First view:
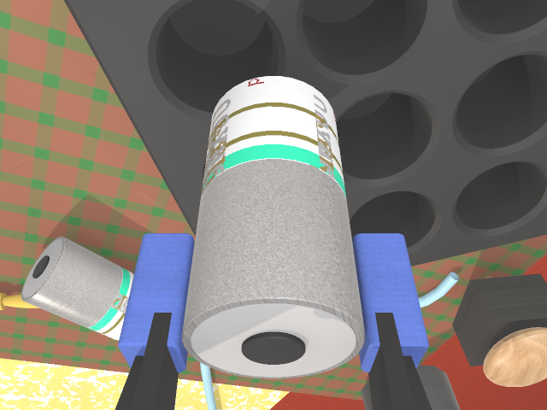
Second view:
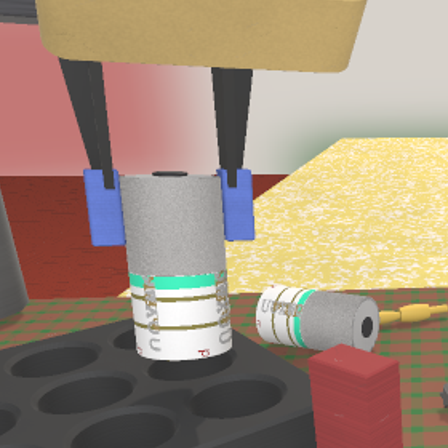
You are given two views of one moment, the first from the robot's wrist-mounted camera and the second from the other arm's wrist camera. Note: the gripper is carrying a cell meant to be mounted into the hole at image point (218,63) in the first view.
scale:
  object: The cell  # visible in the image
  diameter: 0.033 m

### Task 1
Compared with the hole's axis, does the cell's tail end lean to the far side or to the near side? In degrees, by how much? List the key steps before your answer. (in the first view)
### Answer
Tip at (273, 128)
50 mm back along its center line: (273, 292)
If it were straight, that would be at (297, 274)
The difference has a component of 17.7 px to the far side
At about 3.25 px/mm, that's 17.7 / 3.25 = 5.4 mm
Its tail end leans asin(5.4 / 50) = 6° that way, so its tip points to the near side
=> Far side, 6 degrees
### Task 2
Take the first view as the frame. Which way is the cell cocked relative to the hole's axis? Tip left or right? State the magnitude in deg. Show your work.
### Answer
Tip at (273, 128)
50 mm back along its center line: (273, 292)
If it were straight, that would be at (297, 274)
The difference has a component of 24.5 px left
At about 5.2 px/mm, that's 24.5 / 5.2 = 4.7 mm
Its tail end leans asin(4.7 / 50) = 5° that way, so its tip points right
=> Right, 5 degrees
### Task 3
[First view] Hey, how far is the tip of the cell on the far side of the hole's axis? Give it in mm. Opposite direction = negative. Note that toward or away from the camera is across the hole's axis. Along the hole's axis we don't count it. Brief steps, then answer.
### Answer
The first view: tip at (273, 128), hole at (218, 63)
The second view: tip at (185, 348), hole at (235, 394)
Let g be the gap along the axis, d the offset away from the first view's camera, and s the offset to the right in the first view
s ≈ 13.3 mm
In the first view it looks 16.3 mm out along the axis: 0.43 g + 0.9 d - 0.1 s = 16.3
In the second view it looks 19.1 mm out along the axis: 0.91 g + 0.42 d - 0.08 s = 19.1
Solving: g = 16.8 mm, d = 11.5 mm
=> 11.5
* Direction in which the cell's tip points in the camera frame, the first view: [0.00, -0.75, 0.66]
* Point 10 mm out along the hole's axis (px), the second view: (232, 370)
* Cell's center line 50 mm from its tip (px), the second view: (173, 208)
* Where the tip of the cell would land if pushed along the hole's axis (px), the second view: (193, 390)
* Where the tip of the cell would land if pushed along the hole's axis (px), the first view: (268, 96)
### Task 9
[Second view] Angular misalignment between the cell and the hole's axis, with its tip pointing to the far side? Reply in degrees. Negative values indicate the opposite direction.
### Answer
-7
